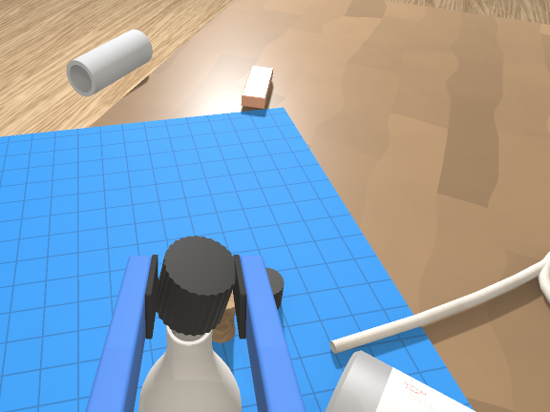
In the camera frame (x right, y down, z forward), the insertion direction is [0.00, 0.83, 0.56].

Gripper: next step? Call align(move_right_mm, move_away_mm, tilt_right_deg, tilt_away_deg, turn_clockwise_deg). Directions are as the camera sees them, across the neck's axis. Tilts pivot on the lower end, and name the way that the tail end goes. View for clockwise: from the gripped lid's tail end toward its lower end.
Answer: align(0.0, 7.5, -11, 0, 0)

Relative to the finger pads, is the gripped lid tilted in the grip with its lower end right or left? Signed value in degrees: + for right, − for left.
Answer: -11

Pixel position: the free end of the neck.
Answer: [189, 324]

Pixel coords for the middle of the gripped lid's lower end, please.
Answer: [189, 303]

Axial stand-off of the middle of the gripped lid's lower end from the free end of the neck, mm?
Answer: 19.8 mm

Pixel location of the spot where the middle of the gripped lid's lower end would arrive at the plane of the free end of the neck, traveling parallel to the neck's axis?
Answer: [189, 347]

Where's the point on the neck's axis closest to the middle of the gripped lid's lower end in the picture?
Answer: [188, 281]
